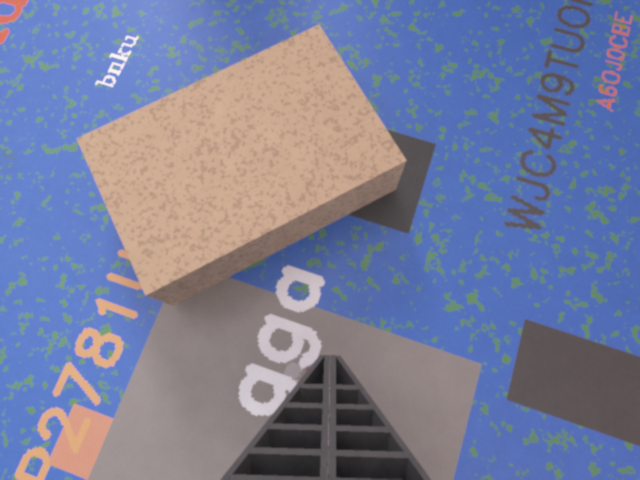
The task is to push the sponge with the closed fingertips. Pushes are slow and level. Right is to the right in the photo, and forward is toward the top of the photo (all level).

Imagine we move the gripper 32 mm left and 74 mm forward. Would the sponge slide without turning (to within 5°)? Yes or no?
Yes
